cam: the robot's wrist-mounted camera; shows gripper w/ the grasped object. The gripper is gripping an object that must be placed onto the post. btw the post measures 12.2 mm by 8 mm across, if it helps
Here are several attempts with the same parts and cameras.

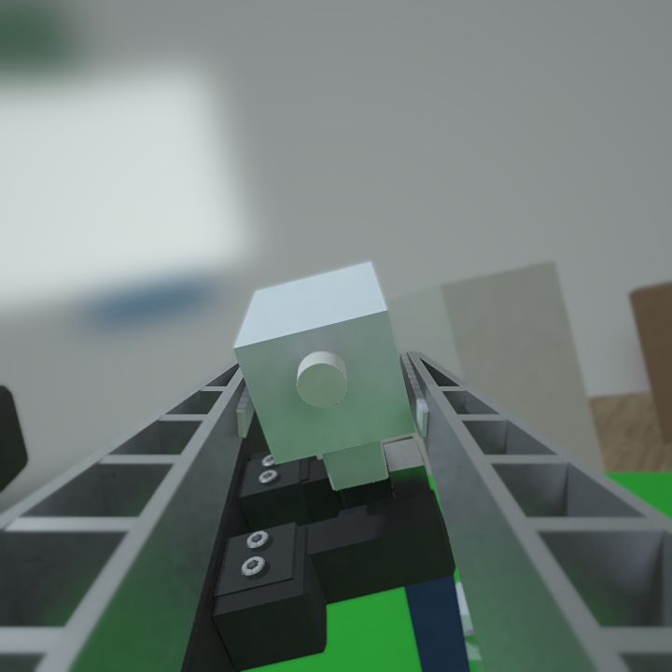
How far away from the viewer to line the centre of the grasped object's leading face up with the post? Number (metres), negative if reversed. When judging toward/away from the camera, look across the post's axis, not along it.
0.0014
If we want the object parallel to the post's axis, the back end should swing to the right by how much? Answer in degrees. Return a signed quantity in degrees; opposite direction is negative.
3
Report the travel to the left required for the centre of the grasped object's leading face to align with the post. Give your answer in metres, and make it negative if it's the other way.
-0.0105
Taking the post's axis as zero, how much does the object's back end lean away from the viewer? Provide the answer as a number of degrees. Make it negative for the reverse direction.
-4
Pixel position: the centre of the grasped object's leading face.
[358, 462]
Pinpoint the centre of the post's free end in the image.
[402, 454]
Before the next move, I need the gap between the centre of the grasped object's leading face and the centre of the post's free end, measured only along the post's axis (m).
0.0010

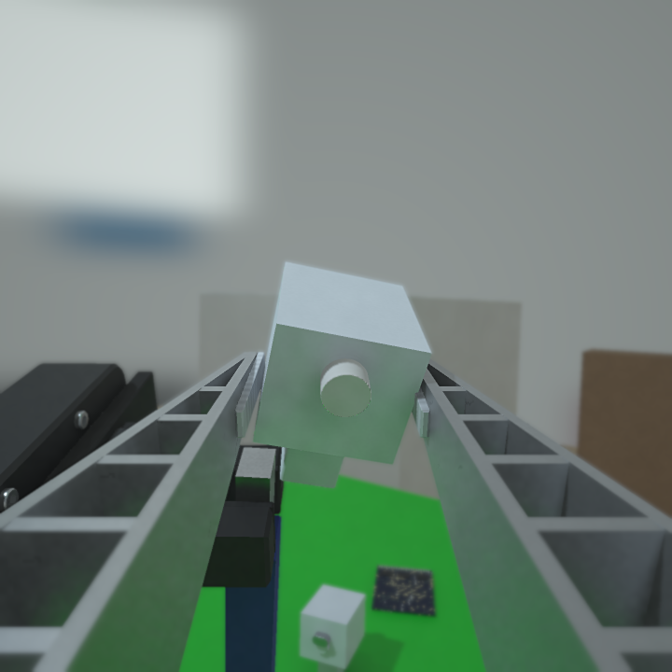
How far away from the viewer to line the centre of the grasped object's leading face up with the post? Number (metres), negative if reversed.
0.0033
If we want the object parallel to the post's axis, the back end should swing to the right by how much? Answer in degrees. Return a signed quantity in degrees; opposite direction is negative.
-9
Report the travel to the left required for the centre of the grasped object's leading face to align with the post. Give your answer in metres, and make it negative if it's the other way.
0.0121
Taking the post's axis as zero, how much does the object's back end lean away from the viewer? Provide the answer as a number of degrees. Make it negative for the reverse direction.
-6
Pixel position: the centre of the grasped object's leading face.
[307, 460]
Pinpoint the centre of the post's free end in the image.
[256, 462]
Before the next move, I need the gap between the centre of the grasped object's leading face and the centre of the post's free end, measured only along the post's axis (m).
0.0028
